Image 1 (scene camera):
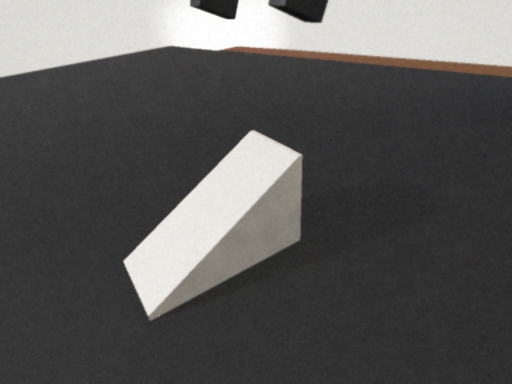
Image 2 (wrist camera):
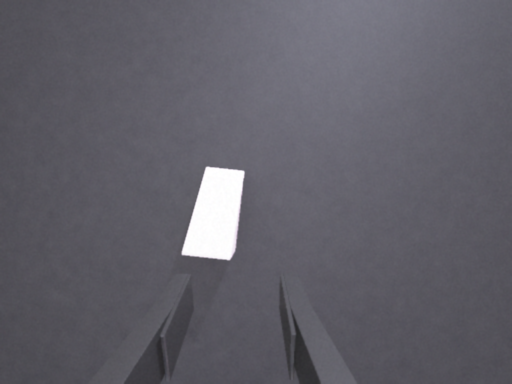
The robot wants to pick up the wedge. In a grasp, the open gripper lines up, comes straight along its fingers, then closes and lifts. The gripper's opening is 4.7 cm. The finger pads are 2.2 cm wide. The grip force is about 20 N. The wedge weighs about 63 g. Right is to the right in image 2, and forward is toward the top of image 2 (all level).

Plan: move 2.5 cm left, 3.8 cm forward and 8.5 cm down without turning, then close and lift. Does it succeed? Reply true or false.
true

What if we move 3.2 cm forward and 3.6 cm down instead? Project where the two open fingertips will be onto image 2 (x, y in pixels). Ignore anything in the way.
[207, 229] and [273, 229]

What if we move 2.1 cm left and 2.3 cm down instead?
[168, 281] and [242, 280]

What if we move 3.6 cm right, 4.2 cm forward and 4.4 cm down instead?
[257, 215] and [320, 214]

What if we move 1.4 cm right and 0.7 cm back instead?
[219, 305] and [306, 303]

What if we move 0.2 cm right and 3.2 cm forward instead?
[198, 232] and [282, 231]

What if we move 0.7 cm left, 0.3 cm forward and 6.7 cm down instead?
[205, 263] and [262, 262]

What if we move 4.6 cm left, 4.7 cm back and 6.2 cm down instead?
[151, 329] and [212, 328]

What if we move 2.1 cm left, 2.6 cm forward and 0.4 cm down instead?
[159, 243] and [241, 242]
